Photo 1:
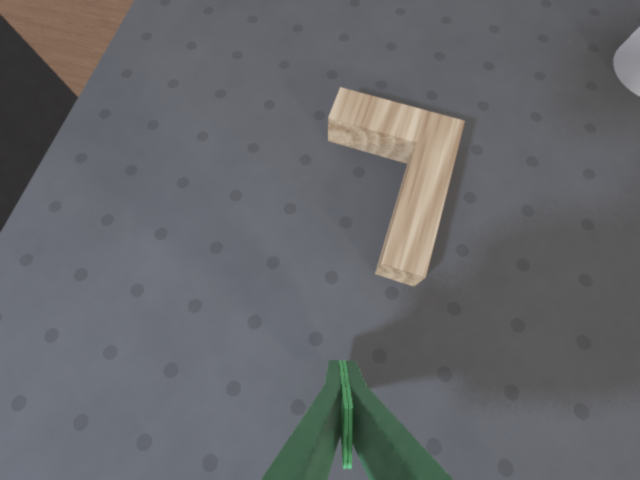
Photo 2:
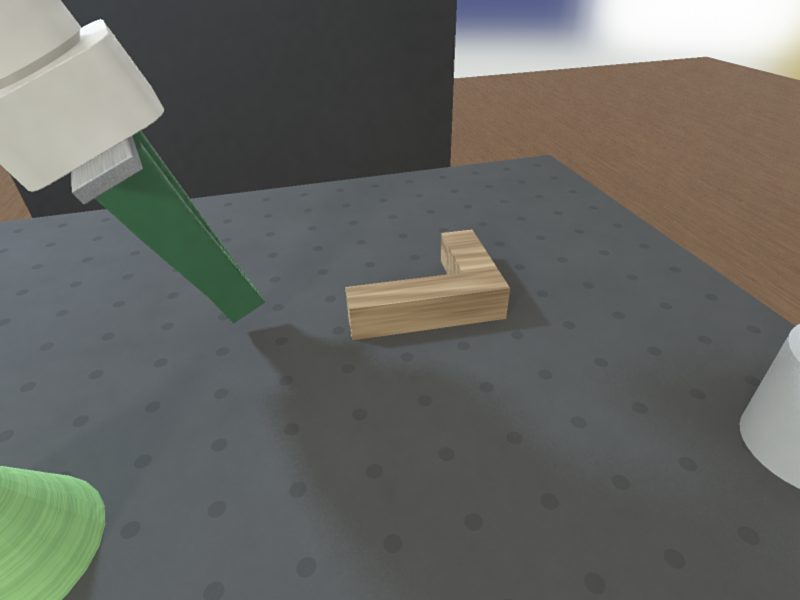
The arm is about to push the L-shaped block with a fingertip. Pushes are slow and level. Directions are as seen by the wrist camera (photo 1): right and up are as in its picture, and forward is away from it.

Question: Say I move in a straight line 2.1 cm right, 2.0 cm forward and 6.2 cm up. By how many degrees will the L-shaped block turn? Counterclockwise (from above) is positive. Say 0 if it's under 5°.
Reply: 0

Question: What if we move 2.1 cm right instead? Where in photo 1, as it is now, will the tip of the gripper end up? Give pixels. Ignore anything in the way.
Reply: [390, 383]

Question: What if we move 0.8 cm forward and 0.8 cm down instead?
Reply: [340, 393]

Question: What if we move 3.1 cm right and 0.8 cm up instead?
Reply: [413, 365]

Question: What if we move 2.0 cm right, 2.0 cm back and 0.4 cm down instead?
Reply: [398, 414]

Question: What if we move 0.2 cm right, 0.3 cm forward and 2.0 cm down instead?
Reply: [346, 424]
